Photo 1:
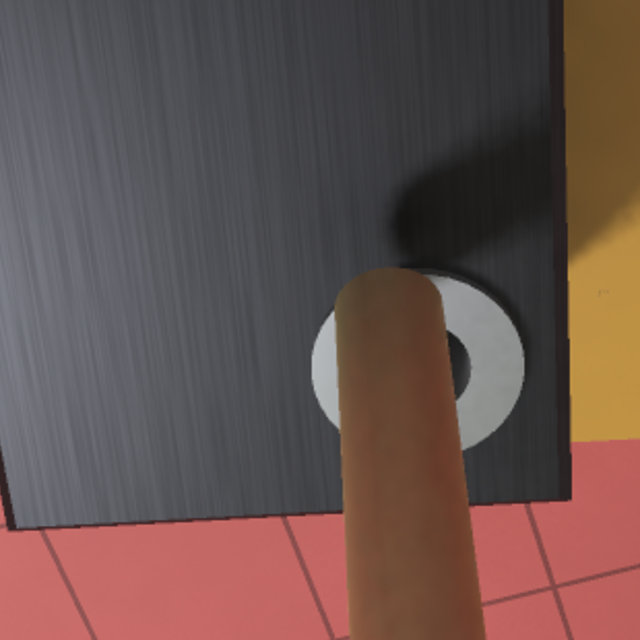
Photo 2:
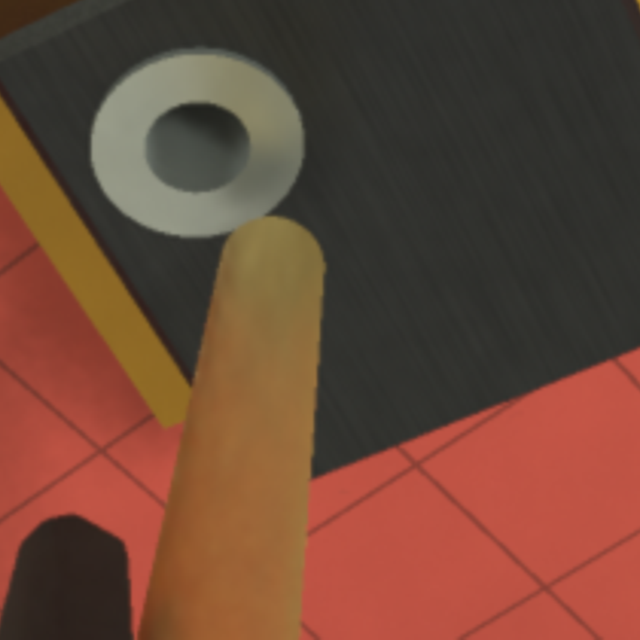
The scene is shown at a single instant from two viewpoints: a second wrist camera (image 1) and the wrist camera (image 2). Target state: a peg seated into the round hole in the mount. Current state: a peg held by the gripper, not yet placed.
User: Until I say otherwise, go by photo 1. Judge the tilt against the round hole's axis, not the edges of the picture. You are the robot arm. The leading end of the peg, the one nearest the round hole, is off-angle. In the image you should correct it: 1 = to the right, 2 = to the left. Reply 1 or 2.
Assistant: 1

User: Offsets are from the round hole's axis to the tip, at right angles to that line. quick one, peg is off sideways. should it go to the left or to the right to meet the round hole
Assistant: to the right

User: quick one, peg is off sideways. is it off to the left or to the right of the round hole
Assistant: to the left

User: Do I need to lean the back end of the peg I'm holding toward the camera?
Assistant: Yes.

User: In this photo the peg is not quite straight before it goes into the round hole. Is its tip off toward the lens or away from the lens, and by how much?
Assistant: Toward the lens, 15°

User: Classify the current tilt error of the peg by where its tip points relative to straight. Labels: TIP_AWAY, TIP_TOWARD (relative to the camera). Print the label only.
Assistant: TIP_TOWARD

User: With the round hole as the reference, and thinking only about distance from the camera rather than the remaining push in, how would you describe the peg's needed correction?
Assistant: Further from the camera

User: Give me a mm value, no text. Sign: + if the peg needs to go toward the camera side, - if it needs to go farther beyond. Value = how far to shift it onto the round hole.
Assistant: -11.7
